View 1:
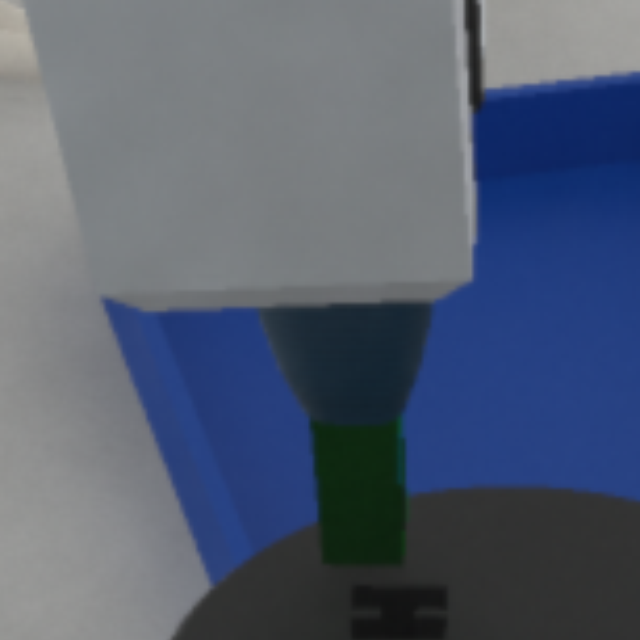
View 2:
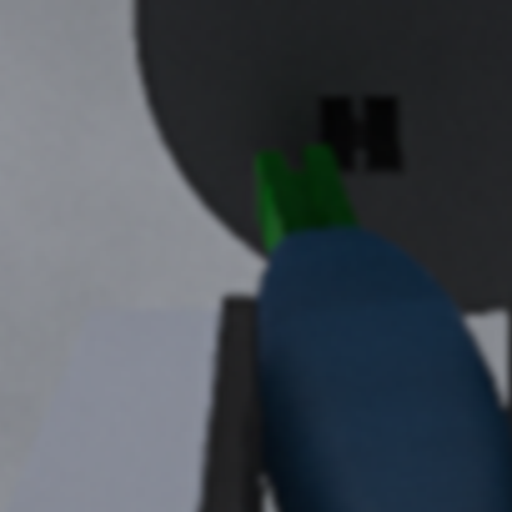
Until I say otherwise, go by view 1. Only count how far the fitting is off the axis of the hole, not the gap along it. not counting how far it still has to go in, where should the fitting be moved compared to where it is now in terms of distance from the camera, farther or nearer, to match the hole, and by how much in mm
nearer, 4 mm

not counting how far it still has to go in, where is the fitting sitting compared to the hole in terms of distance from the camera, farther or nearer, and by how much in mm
farther, 4 mm

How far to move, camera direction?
4 mm toward the camera.

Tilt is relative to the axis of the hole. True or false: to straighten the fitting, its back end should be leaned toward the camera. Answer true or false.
false

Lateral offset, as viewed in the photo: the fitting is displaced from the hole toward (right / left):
Left

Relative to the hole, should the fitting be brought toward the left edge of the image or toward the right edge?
It should be brought toward the right edge.

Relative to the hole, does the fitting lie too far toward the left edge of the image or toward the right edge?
It lies too far toward the left edge.
